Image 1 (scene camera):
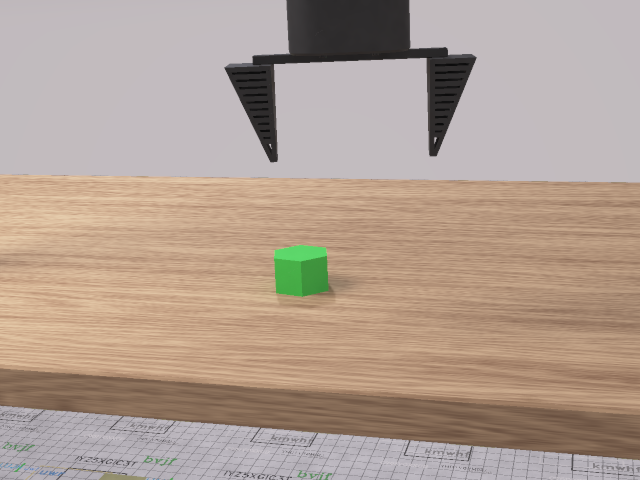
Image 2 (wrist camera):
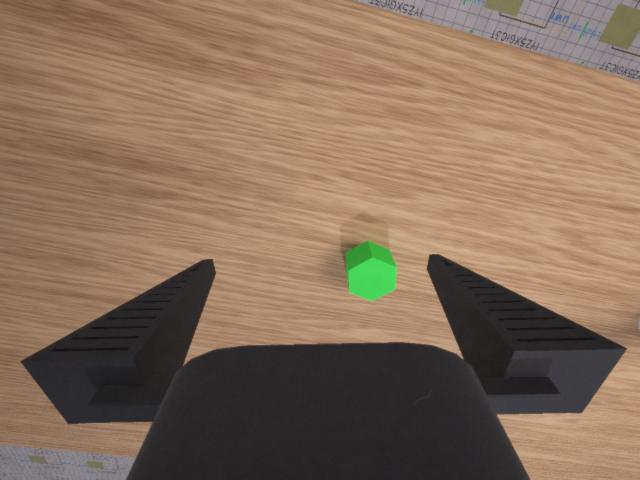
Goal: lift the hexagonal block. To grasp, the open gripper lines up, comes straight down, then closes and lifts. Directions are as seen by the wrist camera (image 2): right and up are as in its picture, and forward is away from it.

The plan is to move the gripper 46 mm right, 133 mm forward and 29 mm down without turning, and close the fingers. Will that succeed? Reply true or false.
true

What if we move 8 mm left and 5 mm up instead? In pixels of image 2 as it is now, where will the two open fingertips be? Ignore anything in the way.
(197, 256) and (410, 252)

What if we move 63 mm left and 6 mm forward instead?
(95, 265) and (299, 260)

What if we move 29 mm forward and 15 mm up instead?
(231, 235) and (410, 232)
